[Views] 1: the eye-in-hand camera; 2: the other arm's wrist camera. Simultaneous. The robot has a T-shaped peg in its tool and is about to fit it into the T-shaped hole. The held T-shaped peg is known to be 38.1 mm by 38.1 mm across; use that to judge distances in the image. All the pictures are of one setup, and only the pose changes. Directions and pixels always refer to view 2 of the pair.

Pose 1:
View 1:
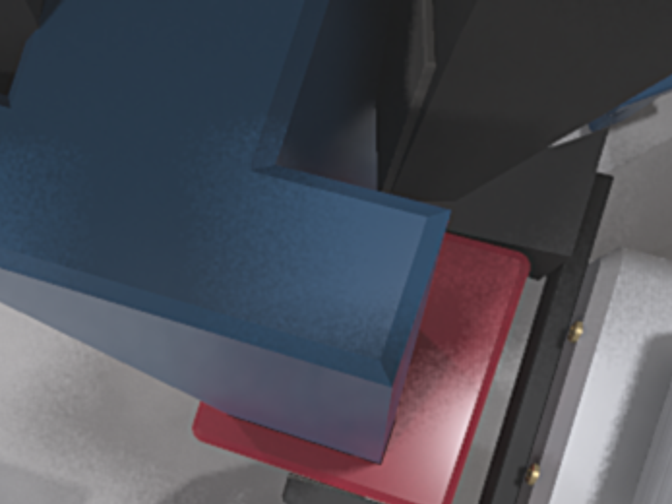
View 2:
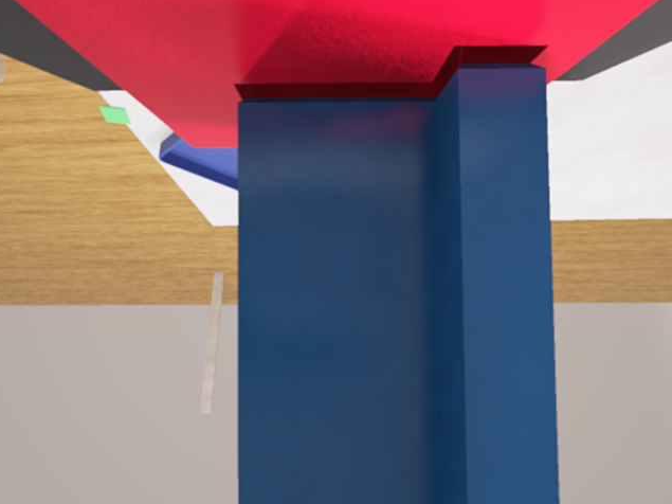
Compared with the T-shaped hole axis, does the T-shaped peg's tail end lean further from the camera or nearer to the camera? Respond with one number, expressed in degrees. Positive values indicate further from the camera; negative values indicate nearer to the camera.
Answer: 0.0
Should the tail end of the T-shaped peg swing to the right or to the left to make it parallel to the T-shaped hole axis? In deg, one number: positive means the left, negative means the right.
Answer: 0.0
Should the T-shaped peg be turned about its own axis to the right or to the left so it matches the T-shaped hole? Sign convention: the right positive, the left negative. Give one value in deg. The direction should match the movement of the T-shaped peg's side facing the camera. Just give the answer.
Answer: 0.0
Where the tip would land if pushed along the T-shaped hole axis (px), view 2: (366, 105)
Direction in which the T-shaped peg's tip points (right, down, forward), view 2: [-0.01, -1.00, 0.04]
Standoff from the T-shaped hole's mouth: 0.0015 m

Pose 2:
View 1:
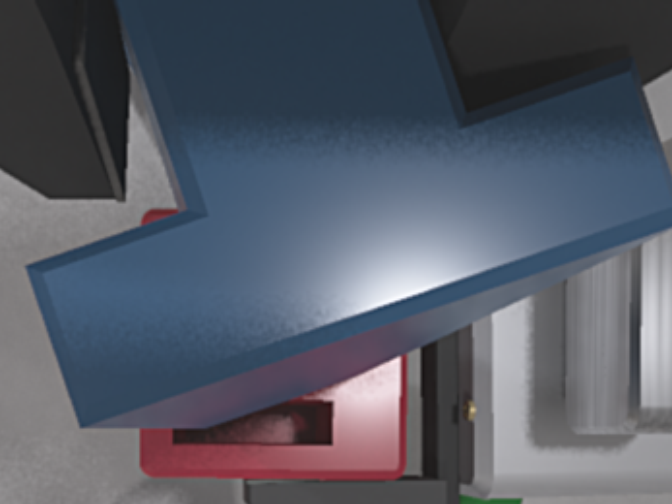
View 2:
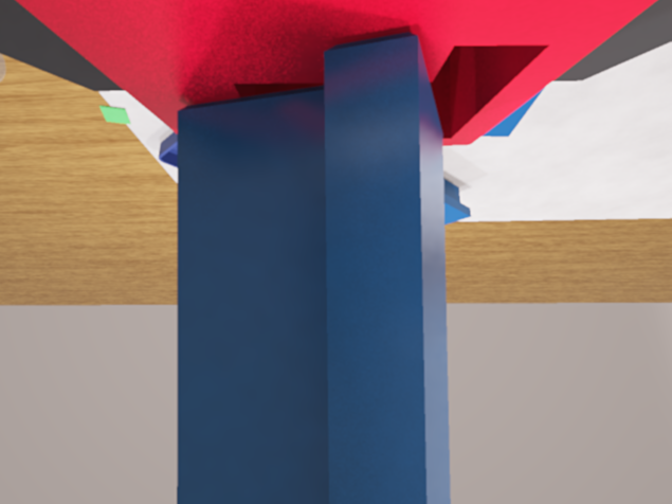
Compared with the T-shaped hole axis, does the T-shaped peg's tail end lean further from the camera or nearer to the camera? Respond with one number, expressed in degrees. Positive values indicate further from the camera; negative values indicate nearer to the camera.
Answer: 0.2
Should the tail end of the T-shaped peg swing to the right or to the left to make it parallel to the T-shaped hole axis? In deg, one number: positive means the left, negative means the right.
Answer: 0.1
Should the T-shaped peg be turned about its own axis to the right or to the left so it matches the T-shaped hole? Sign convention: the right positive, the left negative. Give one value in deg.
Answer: 19.1
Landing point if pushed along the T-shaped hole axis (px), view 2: (311, 105)
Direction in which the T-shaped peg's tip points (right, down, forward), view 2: [-0.01, -1.00, 0.04]
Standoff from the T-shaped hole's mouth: 0.0002 m

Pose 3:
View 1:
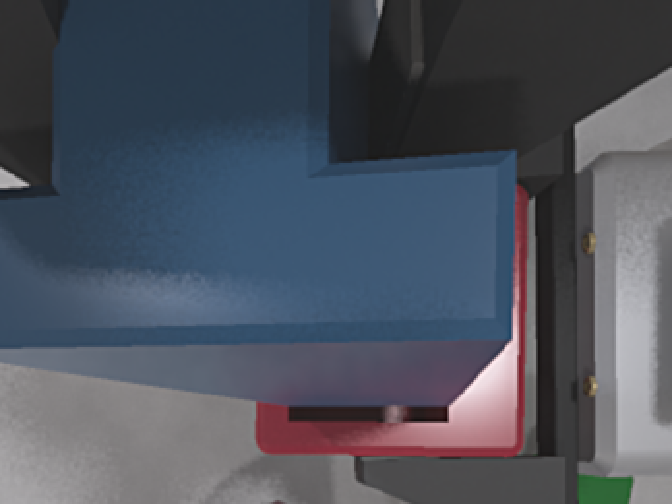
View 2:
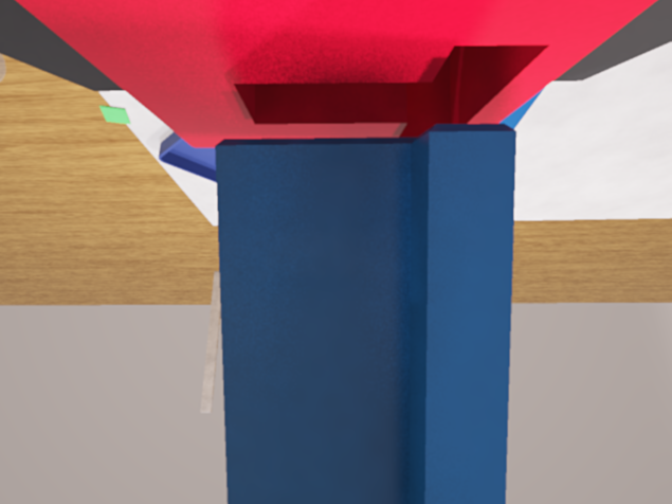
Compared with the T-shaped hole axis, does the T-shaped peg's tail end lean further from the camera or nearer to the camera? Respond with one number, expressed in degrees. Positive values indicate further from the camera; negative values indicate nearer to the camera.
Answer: 7.6
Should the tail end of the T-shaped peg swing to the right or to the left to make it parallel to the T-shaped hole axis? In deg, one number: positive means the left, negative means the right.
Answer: -0.5
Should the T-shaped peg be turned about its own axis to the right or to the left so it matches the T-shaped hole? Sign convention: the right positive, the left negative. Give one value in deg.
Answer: 0.0
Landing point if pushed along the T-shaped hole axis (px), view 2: (346, 106)
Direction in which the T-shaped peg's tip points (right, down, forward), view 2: [-0.01, -1.00, -0.09]
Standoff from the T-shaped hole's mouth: 0.0062 m

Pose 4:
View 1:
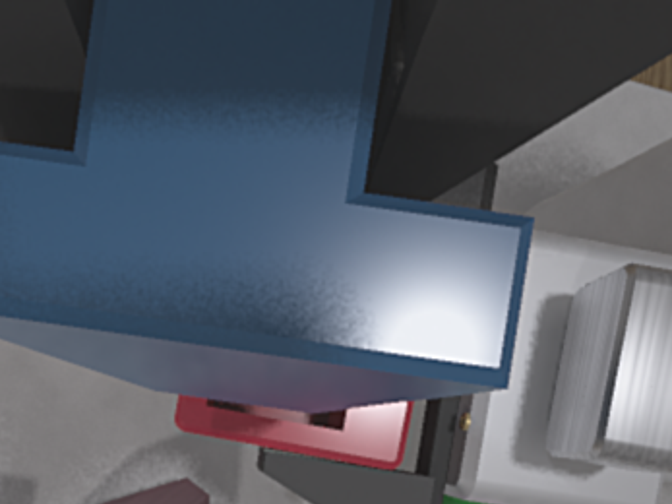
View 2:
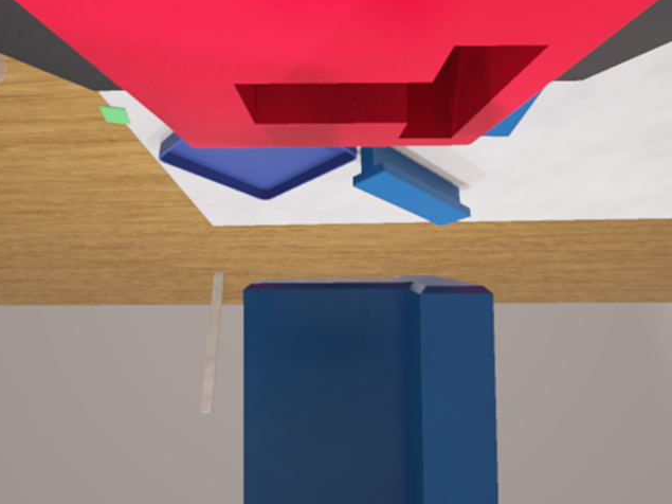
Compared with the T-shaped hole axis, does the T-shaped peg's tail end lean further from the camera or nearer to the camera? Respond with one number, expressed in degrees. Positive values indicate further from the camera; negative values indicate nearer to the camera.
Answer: 0.0
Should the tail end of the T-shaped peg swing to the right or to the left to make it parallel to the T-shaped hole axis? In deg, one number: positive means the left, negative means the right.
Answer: 0.0
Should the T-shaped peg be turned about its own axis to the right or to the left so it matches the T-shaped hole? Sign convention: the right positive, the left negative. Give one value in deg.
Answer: 2.3
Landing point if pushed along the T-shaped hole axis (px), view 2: (352, 129)
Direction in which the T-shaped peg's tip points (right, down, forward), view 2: [-0.01, -1.00, 0.04]
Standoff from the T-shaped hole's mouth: 0.0286 m

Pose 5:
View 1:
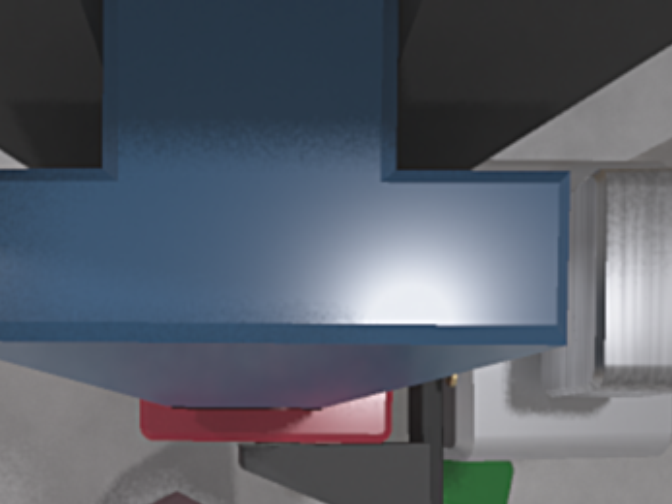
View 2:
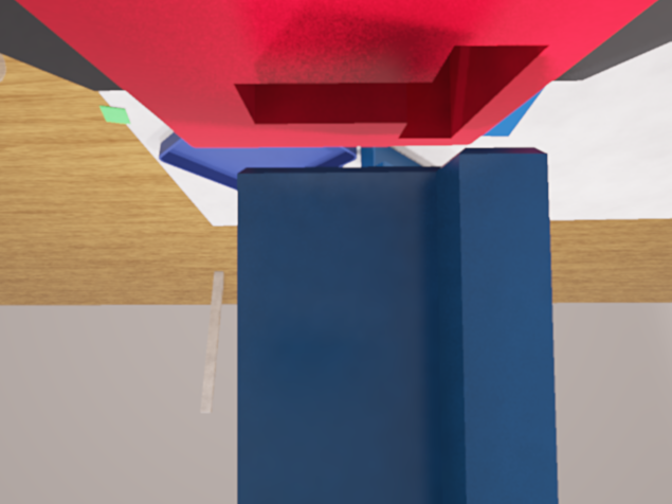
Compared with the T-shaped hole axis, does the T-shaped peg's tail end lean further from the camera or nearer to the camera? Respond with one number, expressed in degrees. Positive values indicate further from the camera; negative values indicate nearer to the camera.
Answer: 0.0
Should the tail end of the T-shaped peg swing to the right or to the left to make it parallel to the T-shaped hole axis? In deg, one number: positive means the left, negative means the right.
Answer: 0.0
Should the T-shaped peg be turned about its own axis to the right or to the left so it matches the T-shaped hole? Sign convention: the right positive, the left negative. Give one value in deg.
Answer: 0.0
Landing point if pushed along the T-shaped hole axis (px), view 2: (366, 105)
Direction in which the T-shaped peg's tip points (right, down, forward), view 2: [-0.01, -1.00, 0.04]
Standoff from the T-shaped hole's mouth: 0.0115 m

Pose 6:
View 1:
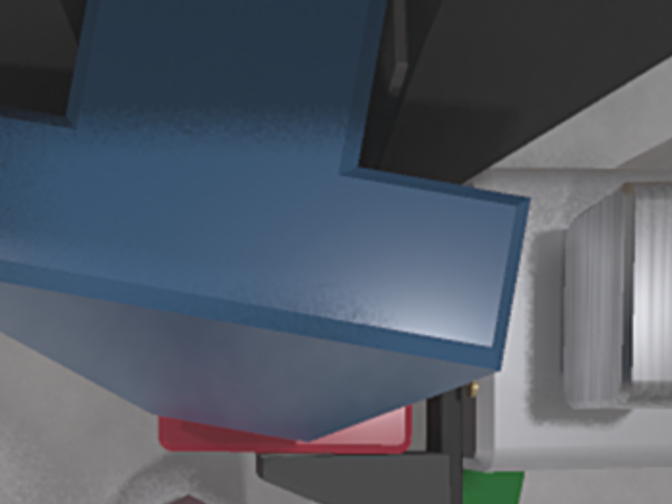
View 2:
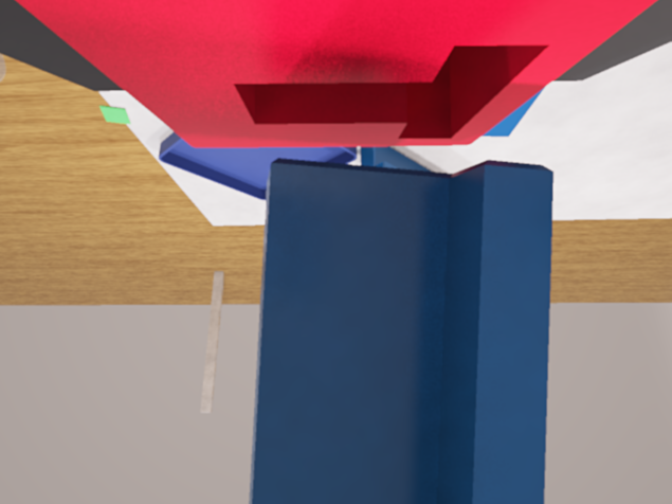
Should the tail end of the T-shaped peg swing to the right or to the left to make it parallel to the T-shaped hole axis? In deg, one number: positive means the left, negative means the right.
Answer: -3.4
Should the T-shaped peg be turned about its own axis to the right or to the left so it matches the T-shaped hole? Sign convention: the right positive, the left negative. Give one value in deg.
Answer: -9.7
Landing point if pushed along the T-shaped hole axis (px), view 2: (378, 117)
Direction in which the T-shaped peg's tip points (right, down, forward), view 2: [0.05, -1.00, 0.04]
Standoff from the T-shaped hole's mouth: 0.0105 m
